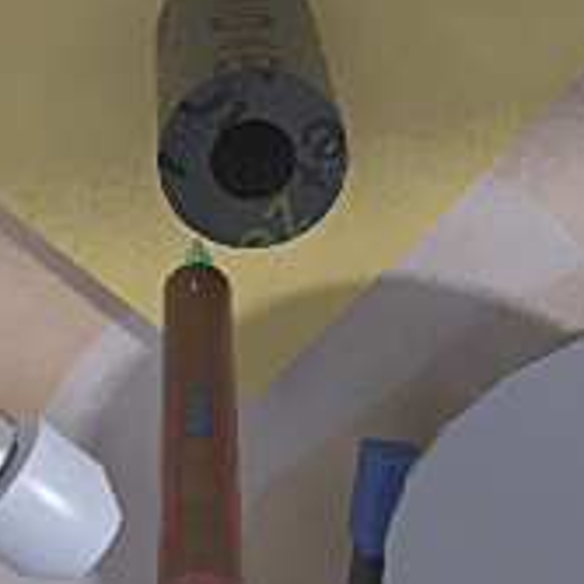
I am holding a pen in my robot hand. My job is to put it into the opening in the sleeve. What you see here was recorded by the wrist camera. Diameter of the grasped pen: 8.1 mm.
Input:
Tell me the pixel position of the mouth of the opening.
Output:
(253, 160)
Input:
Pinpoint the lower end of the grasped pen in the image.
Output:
(197, 241)
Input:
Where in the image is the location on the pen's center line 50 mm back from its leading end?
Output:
(199, 480)
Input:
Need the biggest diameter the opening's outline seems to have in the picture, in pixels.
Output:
87 px
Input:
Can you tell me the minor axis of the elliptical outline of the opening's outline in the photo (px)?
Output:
81 px
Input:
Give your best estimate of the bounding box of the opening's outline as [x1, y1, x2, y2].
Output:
[209, 119, 295, 201]
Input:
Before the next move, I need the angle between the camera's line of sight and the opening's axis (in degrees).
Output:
21 degrees
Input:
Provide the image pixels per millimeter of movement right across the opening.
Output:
8.3
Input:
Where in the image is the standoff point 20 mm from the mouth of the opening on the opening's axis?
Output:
(262, 225)
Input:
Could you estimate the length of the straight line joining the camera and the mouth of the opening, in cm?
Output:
22.2 cm
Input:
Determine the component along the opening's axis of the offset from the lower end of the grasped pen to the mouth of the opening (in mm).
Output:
3.4 mm
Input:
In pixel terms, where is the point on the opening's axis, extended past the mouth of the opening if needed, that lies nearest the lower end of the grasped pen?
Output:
(254, 171)
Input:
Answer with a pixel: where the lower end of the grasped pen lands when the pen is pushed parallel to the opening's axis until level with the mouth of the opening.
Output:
(196, 230)
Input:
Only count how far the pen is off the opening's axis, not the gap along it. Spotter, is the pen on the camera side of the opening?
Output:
No
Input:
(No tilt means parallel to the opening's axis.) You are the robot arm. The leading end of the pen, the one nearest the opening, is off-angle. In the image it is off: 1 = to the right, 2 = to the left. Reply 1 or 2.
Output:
1
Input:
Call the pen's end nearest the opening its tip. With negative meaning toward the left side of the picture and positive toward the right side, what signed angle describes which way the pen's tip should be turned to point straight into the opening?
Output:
-2°
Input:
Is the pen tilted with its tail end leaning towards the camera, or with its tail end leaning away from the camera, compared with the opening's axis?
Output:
away
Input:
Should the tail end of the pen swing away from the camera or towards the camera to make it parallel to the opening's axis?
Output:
towards
